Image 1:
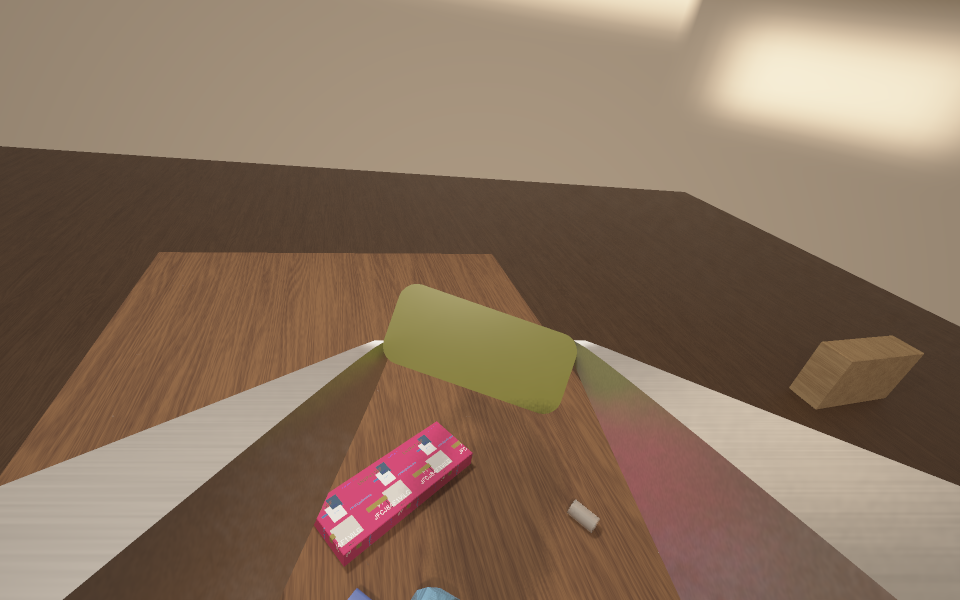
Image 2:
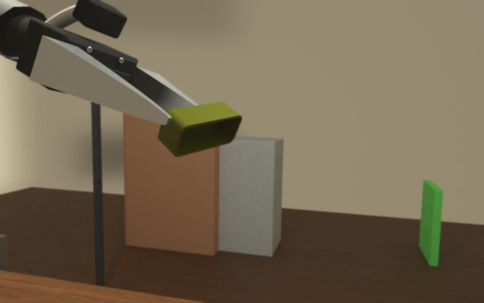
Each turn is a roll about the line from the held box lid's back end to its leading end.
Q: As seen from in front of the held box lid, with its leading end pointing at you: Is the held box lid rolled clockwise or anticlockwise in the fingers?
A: Anticlockwise

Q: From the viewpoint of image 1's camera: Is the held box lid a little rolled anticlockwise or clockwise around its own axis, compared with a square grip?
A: Clockwise

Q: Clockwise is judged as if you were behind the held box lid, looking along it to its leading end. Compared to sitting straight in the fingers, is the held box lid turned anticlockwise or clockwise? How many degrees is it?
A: 19 deg clockwise

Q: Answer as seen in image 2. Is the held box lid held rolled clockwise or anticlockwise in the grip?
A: Anticlockwise
